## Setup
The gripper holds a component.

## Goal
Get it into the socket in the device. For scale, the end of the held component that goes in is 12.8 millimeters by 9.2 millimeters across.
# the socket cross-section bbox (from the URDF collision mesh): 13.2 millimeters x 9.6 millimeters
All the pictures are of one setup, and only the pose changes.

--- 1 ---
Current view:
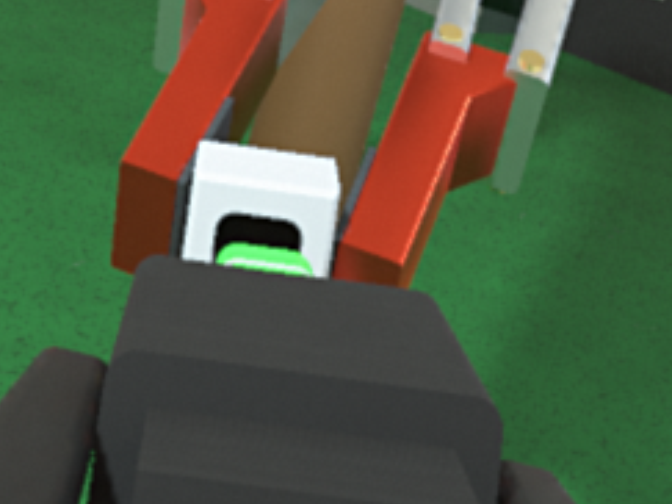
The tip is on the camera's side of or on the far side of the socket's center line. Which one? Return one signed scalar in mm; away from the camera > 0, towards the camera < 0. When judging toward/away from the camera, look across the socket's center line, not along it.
-3.0

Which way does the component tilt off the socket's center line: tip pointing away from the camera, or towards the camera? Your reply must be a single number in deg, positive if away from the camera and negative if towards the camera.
8

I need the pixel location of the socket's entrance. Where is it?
[256, 247]

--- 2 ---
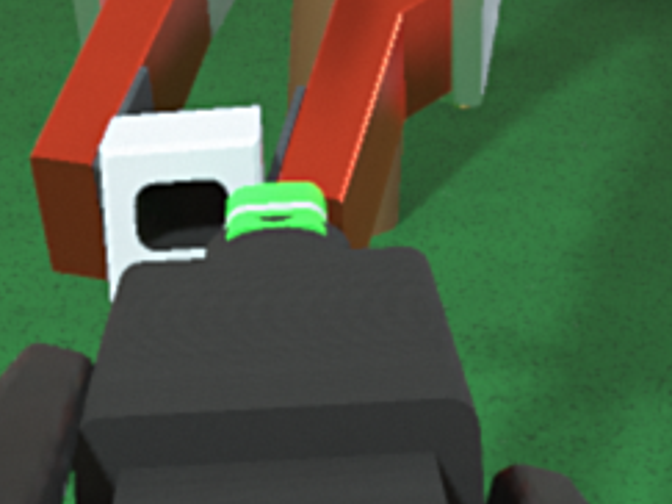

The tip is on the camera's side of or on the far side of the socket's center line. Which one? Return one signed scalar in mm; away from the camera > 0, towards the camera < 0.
-2.3

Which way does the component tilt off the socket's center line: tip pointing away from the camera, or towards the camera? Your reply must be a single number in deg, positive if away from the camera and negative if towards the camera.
0

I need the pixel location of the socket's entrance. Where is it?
[182, 215]

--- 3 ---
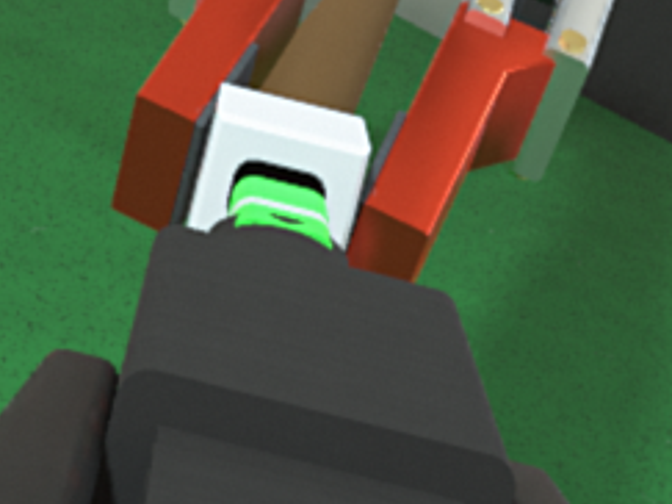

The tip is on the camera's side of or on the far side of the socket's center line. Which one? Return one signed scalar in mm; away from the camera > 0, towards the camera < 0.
0.0

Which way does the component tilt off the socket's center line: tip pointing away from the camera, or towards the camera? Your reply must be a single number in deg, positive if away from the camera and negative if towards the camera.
0

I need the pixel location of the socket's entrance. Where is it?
[276, 199]

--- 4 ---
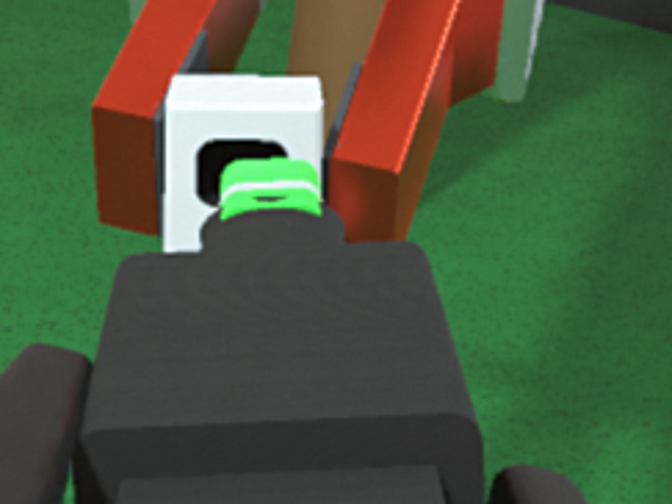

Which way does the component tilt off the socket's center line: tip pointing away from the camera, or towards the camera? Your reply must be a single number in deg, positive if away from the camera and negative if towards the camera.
-4

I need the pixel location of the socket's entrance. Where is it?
[242, 173]

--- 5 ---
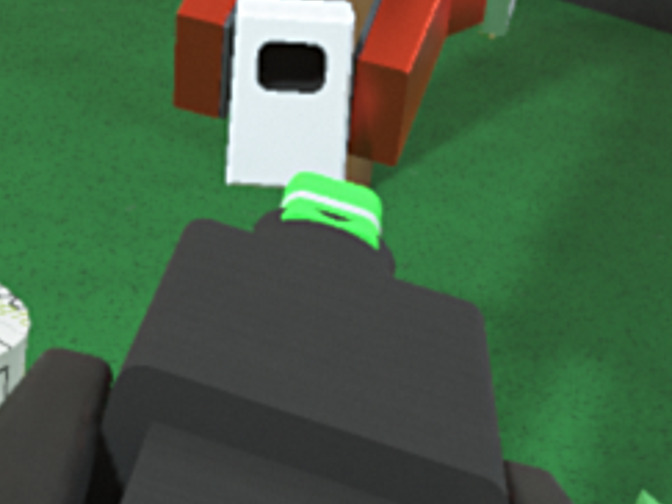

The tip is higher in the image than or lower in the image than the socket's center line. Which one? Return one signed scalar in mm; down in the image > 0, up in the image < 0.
2.6

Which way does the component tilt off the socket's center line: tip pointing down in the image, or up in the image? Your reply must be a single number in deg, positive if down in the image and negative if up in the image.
-1

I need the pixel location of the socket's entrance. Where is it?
[291, 67]

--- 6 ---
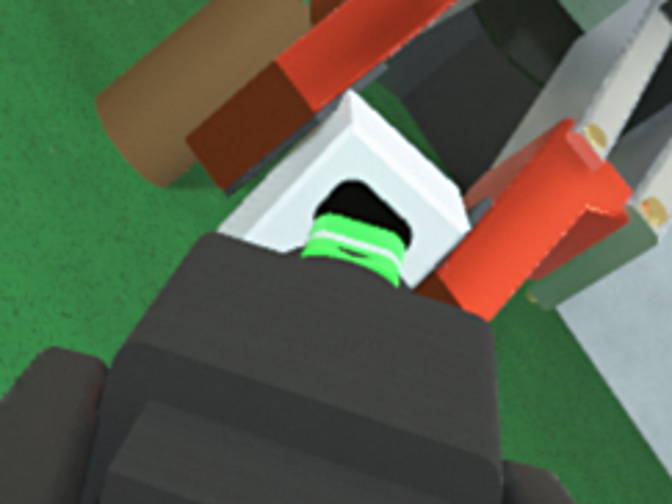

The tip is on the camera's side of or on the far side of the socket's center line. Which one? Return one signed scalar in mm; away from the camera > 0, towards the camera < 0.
1.5

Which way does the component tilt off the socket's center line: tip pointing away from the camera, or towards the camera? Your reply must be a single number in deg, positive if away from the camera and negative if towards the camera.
7

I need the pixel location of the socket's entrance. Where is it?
[363, 226]

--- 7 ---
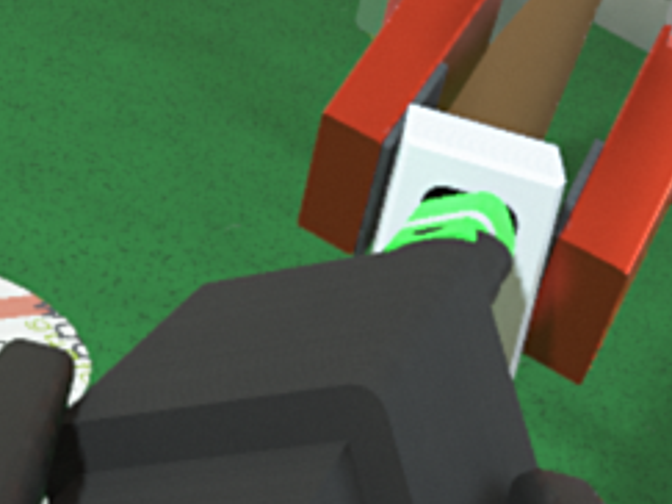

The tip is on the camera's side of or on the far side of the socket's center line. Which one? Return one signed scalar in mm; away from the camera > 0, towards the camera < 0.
-1.7

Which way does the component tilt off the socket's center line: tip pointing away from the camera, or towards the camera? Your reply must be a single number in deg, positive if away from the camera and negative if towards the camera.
0

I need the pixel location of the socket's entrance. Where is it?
[465, 228]

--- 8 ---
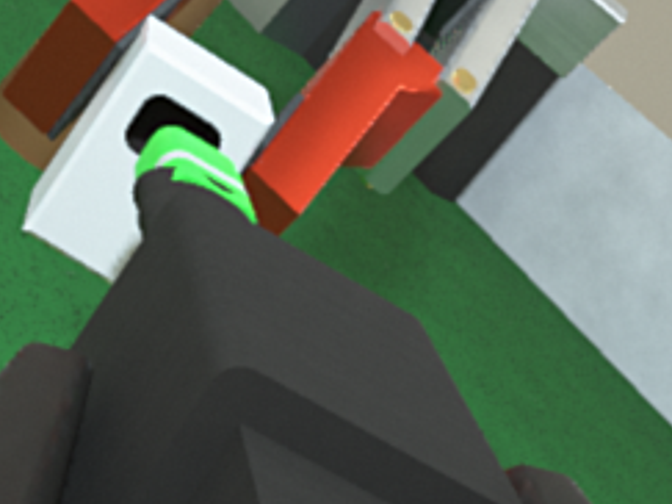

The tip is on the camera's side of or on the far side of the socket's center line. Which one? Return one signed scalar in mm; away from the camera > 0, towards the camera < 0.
-0.7

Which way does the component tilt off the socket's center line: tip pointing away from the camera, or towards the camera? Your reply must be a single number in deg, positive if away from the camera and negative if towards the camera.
-3

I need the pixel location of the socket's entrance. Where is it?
[173, 138]
